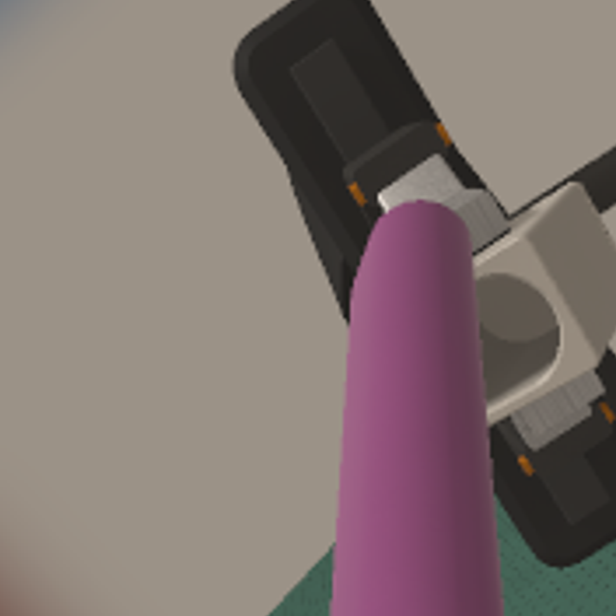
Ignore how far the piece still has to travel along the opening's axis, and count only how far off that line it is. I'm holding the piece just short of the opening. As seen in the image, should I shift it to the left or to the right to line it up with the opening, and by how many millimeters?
To the right, 9 mm

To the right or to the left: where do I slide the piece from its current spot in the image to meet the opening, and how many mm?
To the right, 9 mm

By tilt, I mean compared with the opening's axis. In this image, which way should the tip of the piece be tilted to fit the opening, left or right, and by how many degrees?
Right, 17.0 degrees

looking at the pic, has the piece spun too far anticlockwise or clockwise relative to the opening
anticlockwise

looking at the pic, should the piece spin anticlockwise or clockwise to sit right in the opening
clockwise

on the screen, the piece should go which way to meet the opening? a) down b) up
a

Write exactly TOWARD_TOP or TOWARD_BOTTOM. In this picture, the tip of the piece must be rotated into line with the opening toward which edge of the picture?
TOWARD_BOTTOM

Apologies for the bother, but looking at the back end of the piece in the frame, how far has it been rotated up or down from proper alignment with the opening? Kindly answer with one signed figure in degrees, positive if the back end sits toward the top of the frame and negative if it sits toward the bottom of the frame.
-12.7°
